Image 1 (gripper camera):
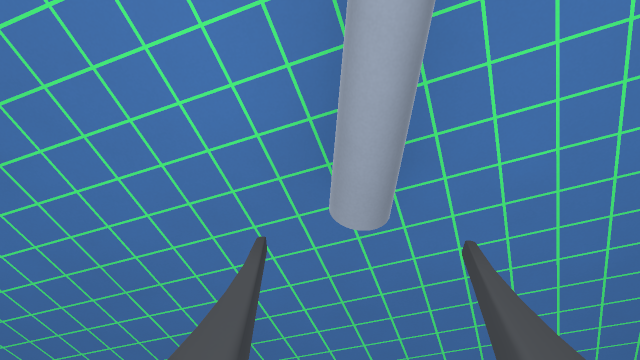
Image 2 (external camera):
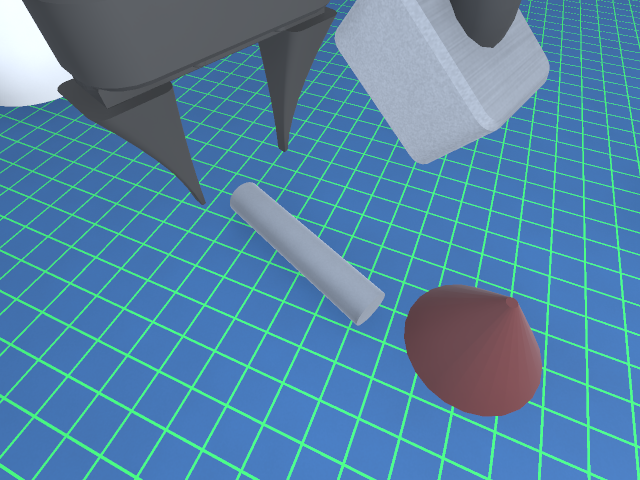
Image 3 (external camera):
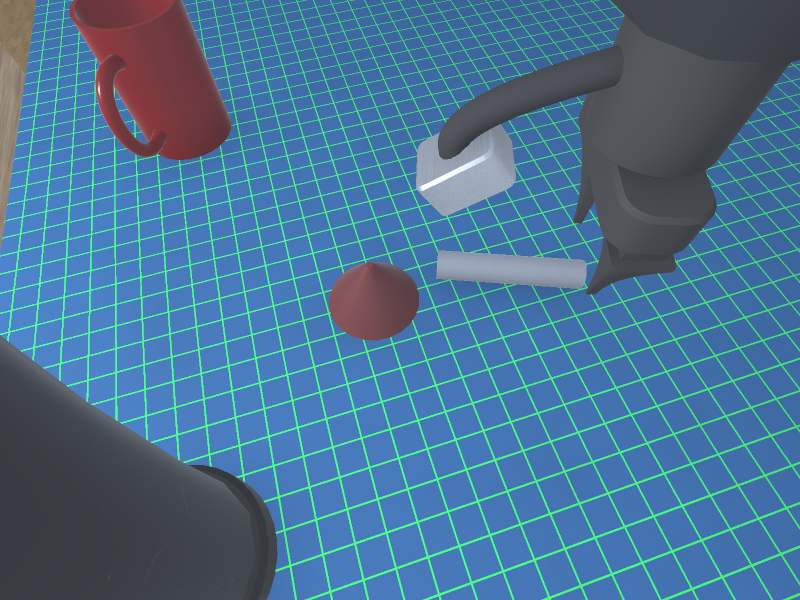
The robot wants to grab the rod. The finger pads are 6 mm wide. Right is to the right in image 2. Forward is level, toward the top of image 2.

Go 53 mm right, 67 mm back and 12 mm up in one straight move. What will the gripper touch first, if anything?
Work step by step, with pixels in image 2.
Path of the gripper's tip: (244, 174) to (361, 277)
Height above the table: 30 mm to 42 mm
Nothing is in the way.
Answer: Nothing
